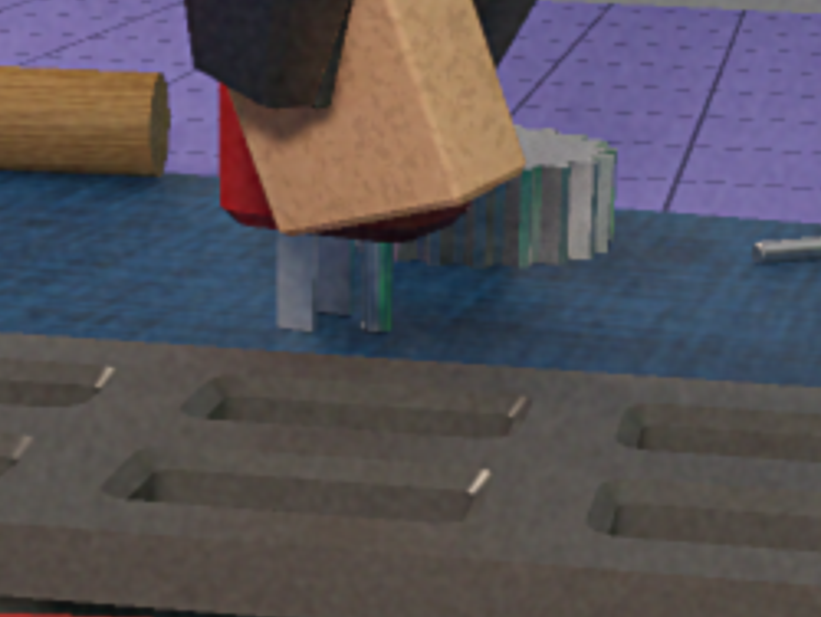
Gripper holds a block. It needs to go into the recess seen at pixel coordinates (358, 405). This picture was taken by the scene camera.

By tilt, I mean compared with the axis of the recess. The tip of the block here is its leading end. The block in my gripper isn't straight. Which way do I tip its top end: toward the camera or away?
Toward the camera.
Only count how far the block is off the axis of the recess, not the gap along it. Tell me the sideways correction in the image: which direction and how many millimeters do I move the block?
Left, 4.6 mm
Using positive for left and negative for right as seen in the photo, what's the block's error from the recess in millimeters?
-4.6 mm
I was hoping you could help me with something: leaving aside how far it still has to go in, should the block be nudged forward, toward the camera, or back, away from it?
forward
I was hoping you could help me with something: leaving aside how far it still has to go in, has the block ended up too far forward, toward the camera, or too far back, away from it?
back
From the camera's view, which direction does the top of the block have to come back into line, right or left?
Right
